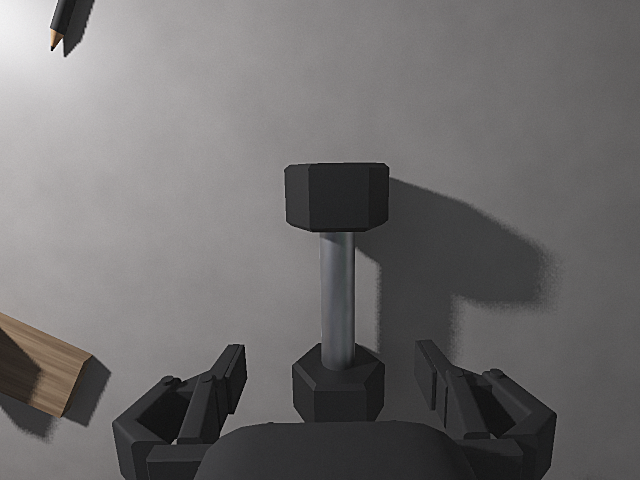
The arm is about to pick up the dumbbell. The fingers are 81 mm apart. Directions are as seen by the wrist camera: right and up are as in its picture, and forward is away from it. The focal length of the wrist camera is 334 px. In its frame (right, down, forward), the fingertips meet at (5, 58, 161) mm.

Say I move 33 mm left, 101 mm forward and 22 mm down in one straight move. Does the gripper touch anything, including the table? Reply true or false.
true

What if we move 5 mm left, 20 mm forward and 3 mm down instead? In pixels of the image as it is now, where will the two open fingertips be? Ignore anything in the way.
(244, 353) and (393, 349)

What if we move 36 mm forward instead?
(258, 339) and (396, 336)
